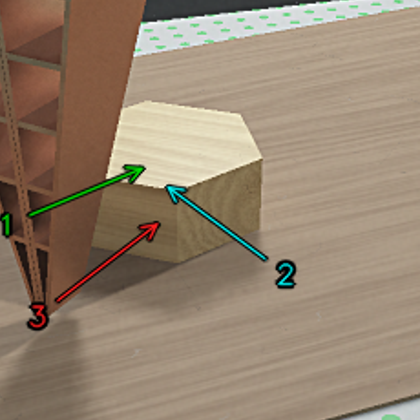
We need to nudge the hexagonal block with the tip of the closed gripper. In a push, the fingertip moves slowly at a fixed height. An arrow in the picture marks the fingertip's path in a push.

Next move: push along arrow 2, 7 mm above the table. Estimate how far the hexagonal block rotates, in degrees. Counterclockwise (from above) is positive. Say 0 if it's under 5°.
20
